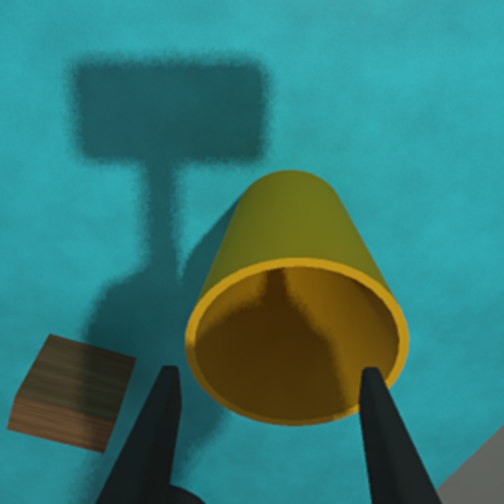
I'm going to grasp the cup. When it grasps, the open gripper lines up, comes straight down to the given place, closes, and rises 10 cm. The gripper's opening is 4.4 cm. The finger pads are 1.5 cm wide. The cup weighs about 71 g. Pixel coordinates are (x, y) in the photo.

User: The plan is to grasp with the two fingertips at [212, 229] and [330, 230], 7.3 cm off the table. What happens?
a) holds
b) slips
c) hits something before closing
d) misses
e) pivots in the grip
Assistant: c
